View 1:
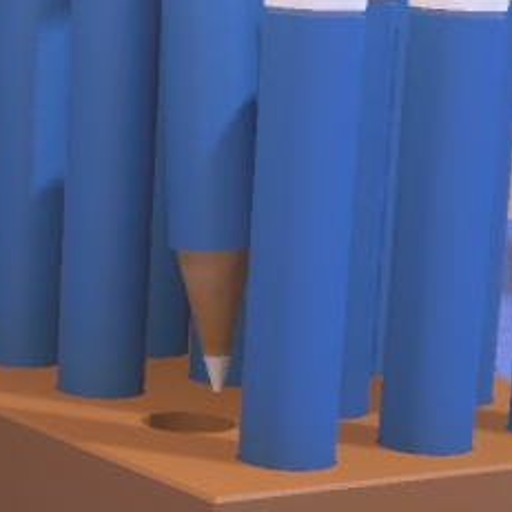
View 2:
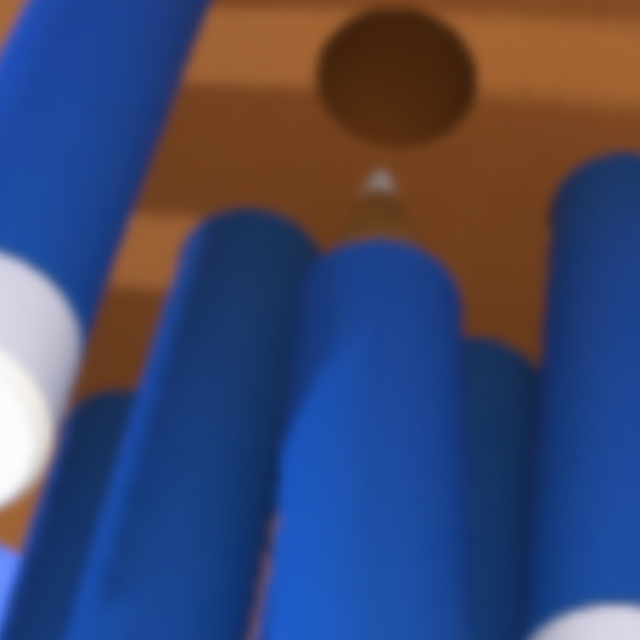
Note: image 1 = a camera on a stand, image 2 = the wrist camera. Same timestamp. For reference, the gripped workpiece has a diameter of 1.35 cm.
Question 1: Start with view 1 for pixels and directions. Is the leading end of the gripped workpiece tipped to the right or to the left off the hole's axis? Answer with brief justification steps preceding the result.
Leading end at (217, 390)
50 mm back along its center line: (209, 47)
If it were straight, that would be at (237, 48)
The difference has a component of 27.2 px to the left
At about 6.96 px/mm, that's 27.2 / 6.96 = 3.9 mm
Its rear end leans asin(3.9 / 50) = 4° that way, so its leading end points to the right
Answer: right
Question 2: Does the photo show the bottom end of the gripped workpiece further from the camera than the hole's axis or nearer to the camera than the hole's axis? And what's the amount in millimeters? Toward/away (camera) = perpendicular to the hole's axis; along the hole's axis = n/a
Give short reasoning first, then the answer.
View 1: leading end at (217, 390), hole at (188, 422)
View 2: leading end at (380, 177), hole at (396, 78)
Let g be the gap along the axis, d the offset away from view 1's camera, and s the offset to the right in view 1
s ≈ 4.1 mm
In view 1 it looks 4.9 mm out along the axis: 0.98 g + 0.22 d = 4.9
In view 2 it looks 8.8 mm out along the axis: 0.46 g + 0.75 d + 0.48 s = 8.8
Solving: g = 3.4 mm, d = 7.0 mm
Answer: further, 7.0 mm
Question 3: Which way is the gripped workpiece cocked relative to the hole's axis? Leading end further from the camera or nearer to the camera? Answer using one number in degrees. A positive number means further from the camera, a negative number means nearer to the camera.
-2
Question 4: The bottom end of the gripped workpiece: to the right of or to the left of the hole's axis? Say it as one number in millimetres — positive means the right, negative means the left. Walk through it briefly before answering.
Leading end at (217, 390), hole at (188, 422)
Gap along the axis ≈ 3.5 mm
Pushed straight in, it lands at (216, 413)
Its miss has a component of 27.5 px to the right
Scale that way ≈ 6.78 px/mm
Offset = 27.5 / 6.78 = 4.1 mm
Answer: 4.1
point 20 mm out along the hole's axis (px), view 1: (195, 286)
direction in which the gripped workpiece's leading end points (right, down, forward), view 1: [0.03, 0.98, 0.22]
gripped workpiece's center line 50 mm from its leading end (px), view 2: (373, 537)
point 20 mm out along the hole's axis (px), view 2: (372, 192)
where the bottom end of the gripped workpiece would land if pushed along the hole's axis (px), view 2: (383, 158)
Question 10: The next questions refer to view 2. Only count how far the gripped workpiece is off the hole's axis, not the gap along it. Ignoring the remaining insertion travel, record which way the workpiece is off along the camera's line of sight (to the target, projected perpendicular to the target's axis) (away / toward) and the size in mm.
Away, 8.1 mm
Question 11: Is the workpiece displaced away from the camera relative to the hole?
Yes
